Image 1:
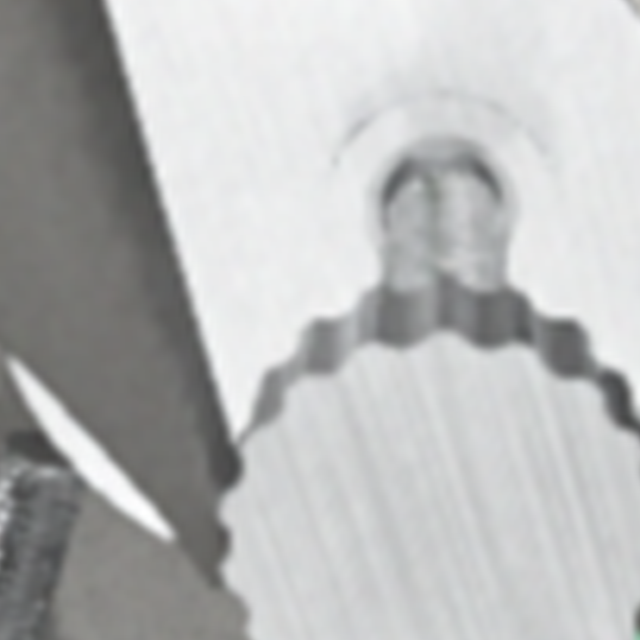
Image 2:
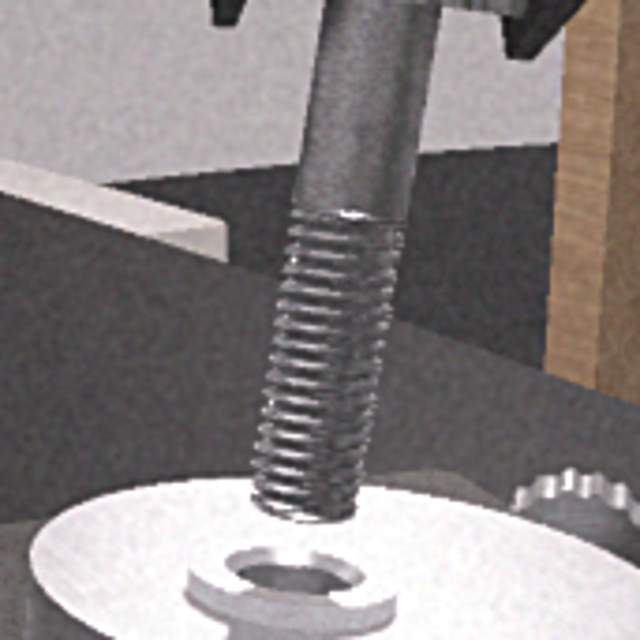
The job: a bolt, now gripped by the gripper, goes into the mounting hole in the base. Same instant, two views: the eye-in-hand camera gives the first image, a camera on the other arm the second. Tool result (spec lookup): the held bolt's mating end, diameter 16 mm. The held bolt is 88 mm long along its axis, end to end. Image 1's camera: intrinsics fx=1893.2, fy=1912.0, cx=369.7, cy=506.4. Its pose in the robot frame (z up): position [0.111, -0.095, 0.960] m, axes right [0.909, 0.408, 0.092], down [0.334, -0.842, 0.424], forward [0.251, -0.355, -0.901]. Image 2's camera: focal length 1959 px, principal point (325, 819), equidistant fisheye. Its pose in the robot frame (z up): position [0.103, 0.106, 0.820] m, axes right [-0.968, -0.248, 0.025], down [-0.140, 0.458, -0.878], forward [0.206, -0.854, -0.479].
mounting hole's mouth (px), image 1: (441, 212)
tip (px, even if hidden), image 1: (444, 229)
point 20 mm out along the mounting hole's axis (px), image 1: (445, 264)
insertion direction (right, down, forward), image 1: [0.01, -0.46, 0.89]
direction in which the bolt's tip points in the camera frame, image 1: [0.04, -0.44, 0.90]
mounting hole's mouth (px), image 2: (295, 569)
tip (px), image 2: (302, 508)
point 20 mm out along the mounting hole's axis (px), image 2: (311, 435)
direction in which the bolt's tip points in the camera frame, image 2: [-0.15, 0.88, 0.44]
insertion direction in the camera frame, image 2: [-0.12, 0.89, 0.43]
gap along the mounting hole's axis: 0.94 cm
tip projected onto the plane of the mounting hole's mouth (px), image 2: (294, 571)
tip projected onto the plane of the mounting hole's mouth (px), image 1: (442, 206)
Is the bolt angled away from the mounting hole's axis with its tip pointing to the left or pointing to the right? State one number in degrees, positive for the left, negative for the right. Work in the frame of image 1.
-2
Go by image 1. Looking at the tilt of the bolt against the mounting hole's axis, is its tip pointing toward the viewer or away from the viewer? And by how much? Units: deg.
1° away
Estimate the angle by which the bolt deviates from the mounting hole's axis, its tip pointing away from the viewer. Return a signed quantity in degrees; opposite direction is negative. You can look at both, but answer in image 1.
+1
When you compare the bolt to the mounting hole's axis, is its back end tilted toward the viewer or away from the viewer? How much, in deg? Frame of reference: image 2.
1° toward
